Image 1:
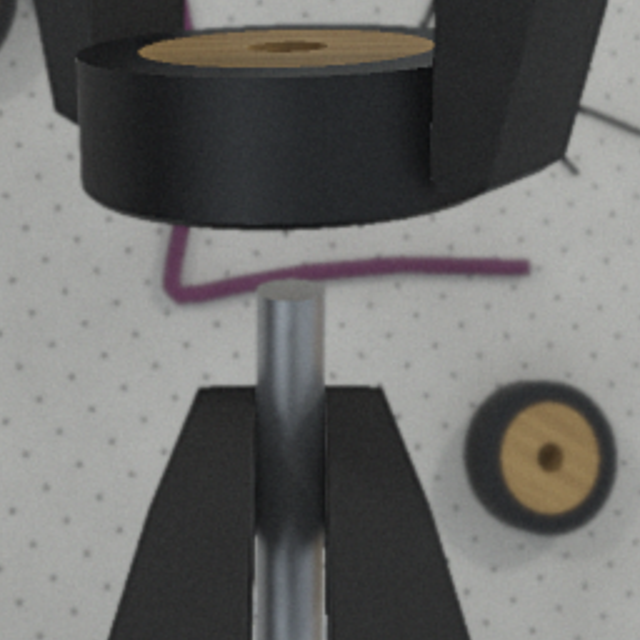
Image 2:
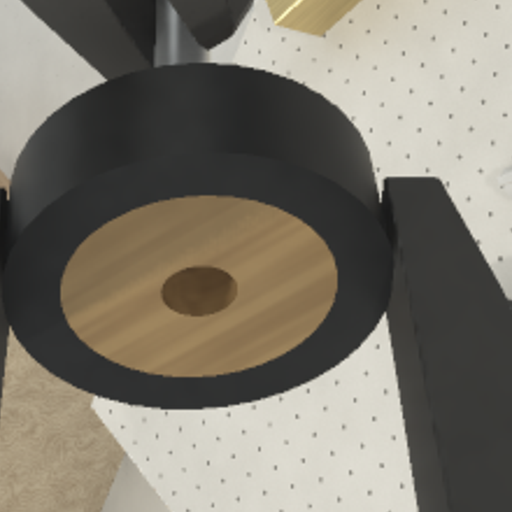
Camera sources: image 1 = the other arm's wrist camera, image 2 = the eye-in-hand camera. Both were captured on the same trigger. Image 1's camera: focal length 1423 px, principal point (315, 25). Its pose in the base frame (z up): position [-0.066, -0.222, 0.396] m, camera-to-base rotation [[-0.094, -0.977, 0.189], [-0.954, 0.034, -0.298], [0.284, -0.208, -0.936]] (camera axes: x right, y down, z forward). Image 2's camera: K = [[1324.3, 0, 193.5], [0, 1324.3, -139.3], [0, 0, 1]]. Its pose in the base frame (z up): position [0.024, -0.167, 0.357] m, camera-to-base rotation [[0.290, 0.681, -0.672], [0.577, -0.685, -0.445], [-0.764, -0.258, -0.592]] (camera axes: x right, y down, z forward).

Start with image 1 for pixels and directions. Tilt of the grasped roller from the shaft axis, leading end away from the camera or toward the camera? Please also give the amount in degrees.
toward, 1 degree
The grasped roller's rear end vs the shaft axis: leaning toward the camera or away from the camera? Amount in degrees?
away, 1 degree
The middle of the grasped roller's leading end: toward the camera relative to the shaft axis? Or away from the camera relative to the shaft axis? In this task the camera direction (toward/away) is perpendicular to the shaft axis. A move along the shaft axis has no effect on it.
away
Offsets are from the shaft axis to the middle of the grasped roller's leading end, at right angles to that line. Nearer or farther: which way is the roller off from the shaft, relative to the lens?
Farther
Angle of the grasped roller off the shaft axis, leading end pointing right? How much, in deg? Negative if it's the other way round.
2
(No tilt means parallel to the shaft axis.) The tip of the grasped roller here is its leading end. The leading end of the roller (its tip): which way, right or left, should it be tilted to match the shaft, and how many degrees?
Left, 2°
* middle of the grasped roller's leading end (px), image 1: (290, 180)
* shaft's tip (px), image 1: (291, 290)
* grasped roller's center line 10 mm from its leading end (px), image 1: (288, 83)
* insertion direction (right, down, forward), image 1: [-0.01, 0.99, 0.13]
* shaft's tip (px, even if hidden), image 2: (183, 118)
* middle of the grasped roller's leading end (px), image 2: (192, 193)
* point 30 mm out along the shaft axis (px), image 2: (187, 325)
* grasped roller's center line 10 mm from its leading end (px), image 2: (197, 263)
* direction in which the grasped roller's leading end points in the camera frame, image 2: [-0.06, -0.56, 0.83]
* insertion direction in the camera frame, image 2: [-0.02, -0.56, 0.83]
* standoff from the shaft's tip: 0.011 m
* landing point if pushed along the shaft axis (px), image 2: (190, 124)
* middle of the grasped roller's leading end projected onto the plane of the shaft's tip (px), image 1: (290, 286)
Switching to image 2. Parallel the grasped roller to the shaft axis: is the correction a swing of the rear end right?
no
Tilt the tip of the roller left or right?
Right
